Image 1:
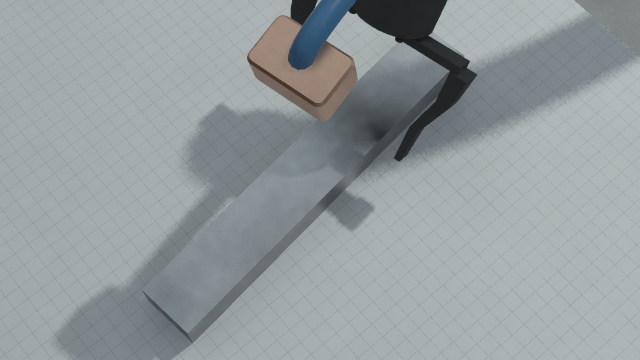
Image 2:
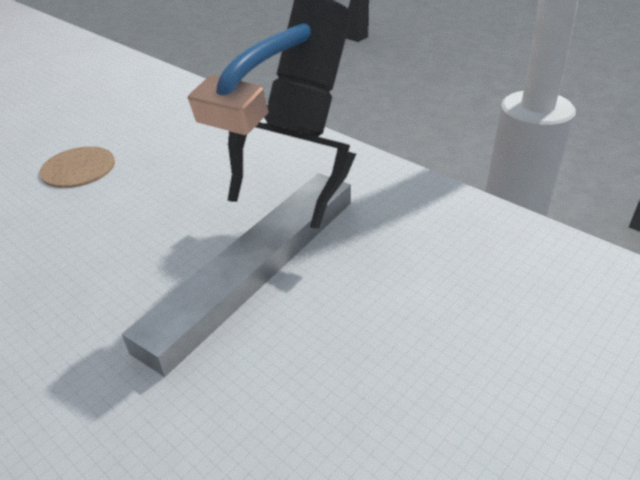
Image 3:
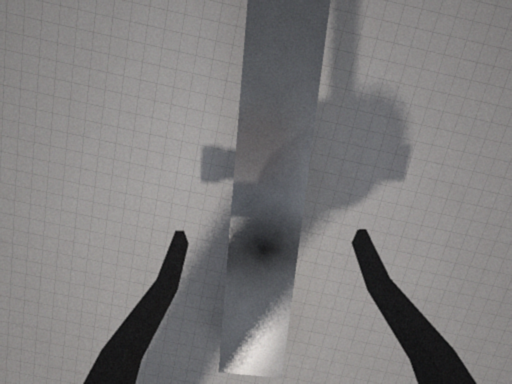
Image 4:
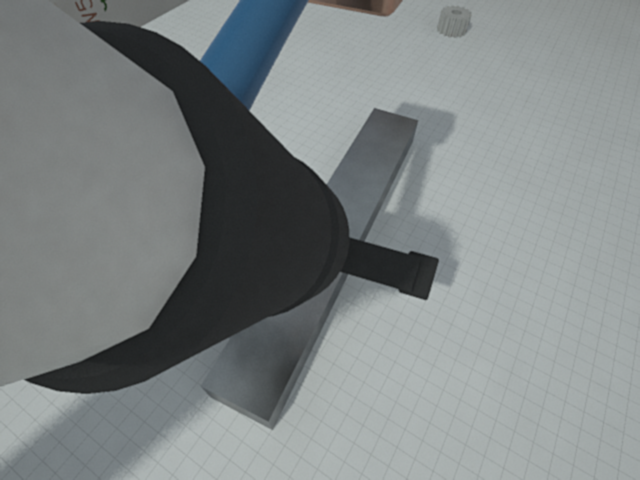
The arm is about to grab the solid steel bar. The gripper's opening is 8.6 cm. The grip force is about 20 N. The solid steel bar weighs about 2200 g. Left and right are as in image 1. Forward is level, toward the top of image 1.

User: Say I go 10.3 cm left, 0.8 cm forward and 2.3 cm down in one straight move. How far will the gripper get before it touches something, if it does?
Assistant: About 6.3 cm
